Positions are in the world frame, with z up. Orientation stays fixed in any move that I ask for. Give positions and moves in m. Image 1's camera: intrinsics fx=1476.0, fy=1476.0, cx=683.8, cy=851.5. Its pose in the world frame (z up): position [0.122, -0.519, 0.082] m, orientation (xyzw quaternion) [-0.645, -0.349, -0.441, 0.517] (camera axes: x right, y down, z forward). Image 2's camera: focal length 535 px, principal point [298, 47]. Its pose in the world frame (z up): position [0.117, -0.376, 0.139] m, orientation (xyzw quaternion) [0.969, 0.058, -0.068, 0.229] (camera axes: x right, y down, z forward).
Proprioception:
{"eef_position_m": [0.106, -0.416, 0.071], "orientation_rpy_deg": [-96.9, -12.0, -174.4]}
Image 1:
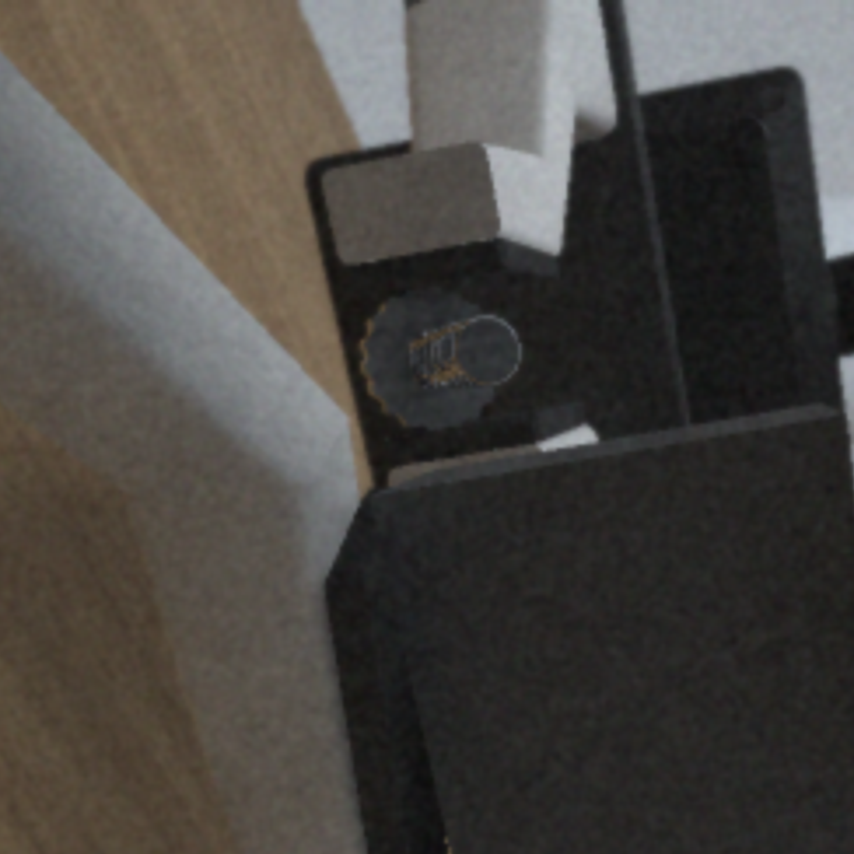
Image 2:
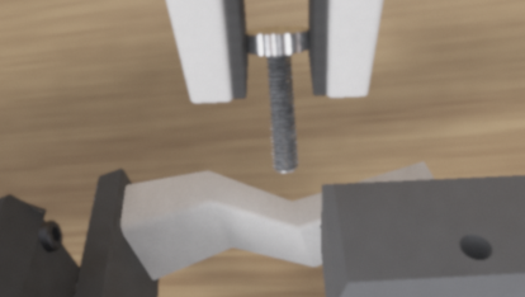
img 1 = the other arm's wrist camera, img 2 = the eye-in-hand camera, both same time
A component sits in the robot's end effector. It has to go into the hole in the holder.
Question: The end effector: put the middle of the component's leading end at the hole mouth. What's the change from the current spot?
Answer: [0.028, -0.003, 0.006]
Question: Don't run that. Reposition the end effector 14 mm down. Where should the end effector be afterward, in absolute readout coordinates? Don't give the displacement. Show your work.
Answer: Now at [0.106, -0.416, 0.071]
Move by [0.000, 0.000, -0.014]
x: 0.106 + 0.000 = 0.106
y: -0.416 + 0.000 = -0.416
z: 0.071 - 0.014 = 0.057
=> [0.106, -0.416, 0.057]
